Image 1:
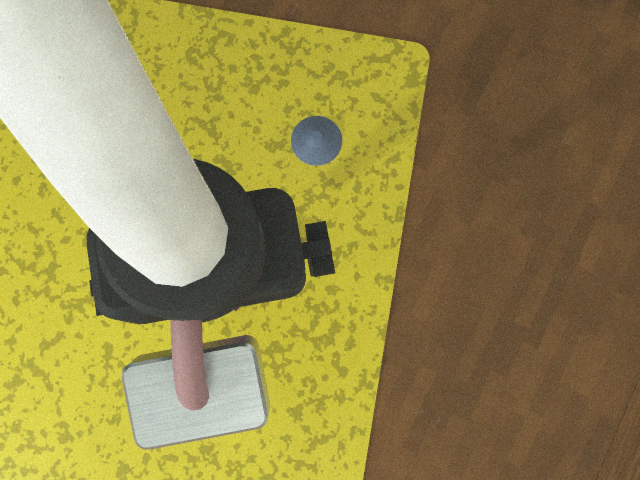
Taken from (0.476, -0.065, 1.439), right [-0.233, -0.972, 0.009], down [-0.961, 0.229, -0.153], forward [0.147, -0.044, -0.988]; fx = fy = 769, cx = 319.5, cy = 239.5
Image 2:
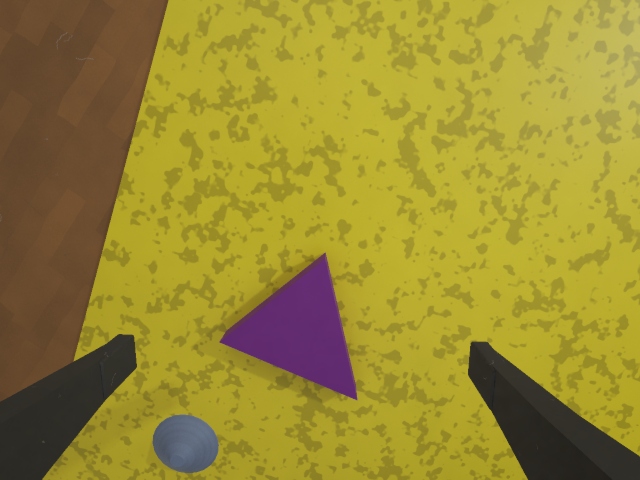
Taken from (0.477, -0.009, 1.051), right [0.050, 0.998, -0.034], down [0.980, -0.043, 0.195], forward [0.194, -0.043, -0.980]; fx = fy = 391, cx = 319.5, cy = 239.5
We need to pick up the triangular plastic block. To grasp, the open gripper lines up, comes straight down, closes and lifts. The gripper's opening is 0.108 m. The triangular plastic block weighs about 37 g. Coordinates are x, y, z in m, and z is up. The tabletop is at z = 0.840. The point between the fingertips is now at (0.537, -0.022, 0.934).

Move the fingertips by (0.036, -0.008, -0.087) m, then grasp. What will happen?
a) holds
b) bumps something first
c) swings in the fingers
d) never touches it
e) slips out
a
